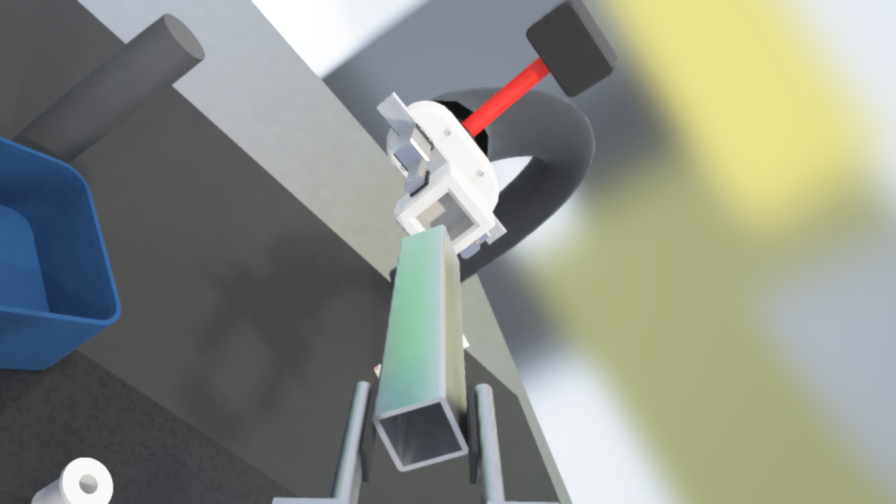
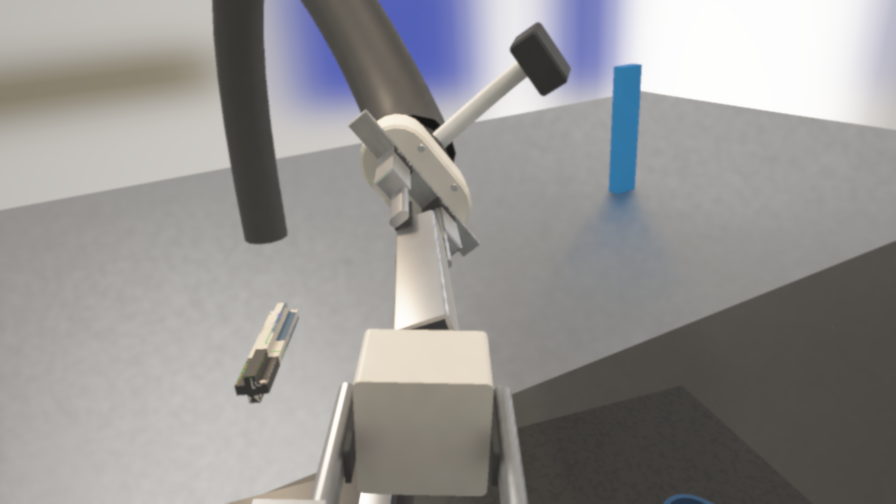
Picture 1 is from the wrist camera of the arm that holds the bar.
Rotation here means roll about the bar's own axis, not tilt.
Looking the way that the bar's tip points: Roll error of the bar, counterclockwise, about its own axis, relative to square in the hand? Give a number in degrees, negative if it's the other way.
22

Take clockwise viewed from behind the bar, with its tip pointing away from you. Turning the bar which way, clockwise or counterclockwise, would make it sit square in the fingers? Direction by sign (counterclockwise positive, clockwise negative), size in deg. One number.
-22

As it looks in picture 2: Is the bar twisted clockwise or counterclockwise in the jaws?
clockwise
